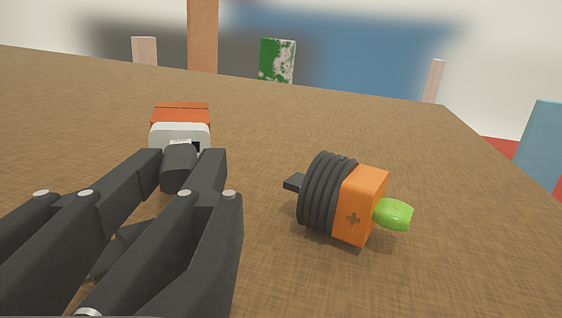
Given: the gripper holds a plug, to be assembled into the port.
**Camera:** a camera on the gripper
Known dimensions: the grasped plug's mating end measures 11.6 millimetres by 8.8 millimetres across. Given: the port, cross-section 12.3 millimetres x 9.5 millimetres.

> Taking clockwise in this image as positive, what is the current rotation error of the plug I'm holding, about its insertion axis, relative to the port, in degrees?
-5.4°
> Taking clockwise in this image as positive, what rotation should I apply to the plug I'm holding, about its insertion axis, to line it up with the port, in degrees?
+5.4°
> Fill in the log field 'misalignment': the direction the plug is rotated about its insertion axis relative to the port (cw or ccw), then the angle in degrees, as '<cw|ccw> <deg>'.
ccw 5.4
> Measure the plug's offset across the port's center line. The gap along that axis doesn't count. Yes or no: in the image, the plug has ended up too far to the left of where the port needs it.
Yes
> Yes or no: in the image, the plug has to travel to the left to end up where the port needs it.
No
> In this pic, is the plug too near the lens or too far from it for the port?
Too near
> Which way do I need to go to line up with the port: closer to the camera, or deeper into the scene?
Deeper into the scene.
